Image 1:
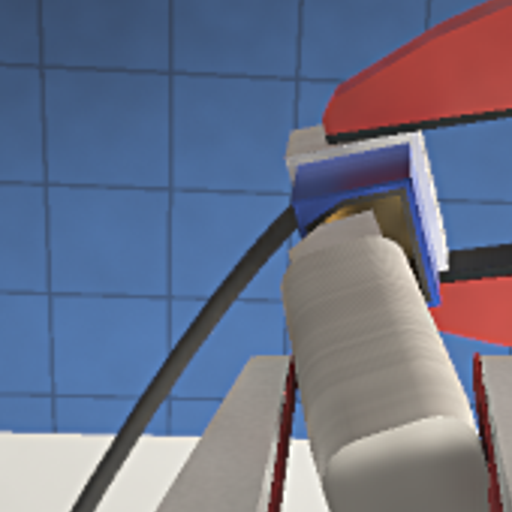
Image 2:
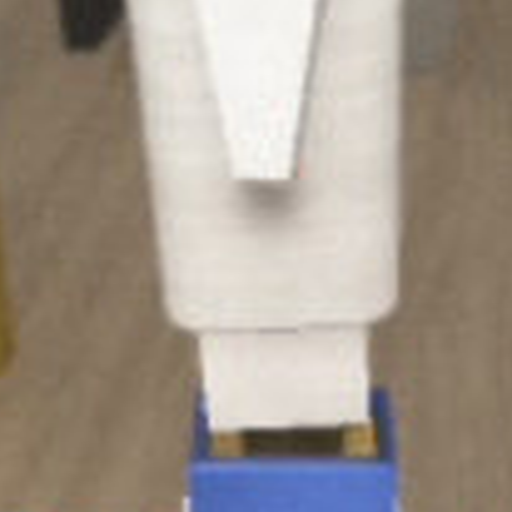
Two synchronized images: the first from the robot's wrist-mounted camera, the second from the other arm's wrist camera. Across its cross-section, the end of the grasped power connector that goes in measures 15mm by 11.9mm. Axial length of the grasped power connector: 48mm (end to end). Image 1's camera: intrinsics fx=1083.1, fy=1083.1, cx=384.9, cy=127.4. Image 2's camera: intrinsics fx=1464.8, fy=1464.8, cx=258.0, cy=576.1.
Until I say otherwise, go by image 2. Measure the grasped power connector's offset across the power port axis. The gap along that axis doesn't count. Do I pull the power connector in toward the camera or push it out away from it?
Pull it in toward the camera, 4 mm.
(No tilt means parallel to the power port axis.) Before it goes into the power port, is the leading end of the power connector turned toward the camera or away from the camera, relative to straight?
away
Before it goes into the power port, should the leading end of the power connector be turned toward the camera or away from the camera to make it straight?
toward
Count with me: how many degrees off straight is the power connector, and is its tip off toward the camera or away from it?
10 degrees, away from the camera.
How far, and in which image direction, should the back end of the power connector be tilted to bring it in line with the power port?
3° to the right
